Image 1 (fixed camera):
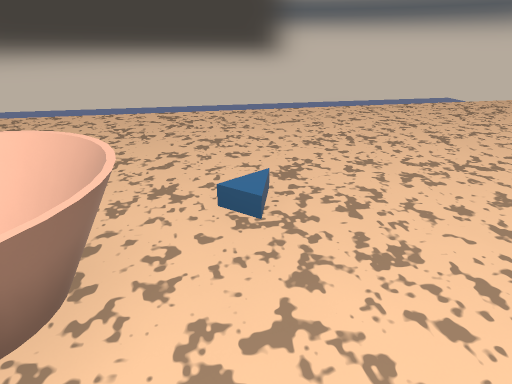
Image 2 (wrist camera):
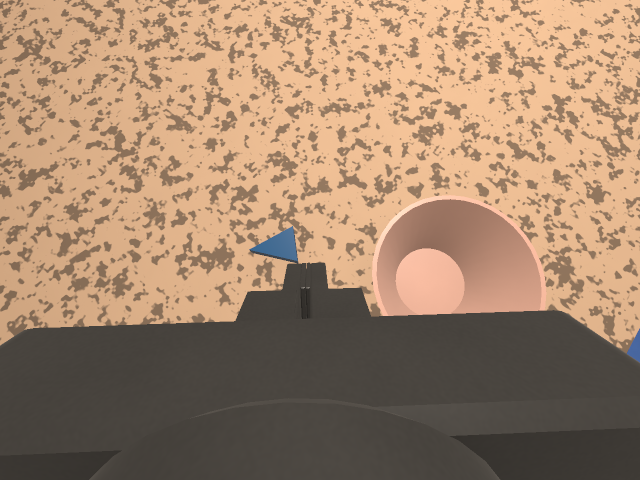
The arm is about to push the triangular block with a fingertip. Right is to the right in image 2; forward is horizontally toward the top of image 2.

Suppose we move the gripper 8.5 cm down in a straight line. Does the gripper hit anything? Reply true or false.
false
